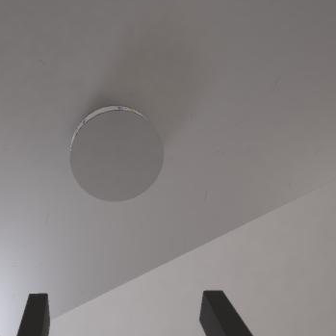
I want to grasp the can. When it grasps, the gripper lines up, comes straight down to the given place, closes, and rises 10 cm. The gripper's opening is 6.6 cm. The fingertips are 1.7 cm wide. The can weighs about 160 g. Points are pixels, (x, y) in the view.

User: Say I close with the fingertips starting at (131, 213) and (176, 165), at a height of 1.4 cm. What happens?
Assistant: The fingers miss it, and close on air.
